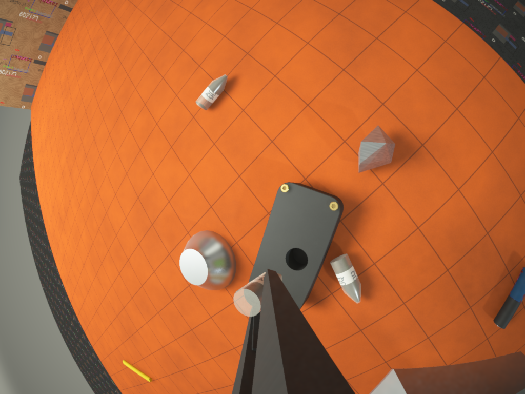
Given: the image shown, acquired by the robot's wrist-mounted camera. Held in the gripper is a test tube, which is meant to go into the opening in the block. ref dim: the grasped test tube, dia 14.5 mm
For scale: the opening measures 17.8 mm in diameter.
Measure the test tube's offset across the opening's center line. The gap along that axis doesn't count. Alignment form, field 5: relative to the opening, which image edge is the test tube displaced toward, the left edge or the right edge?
Right edge
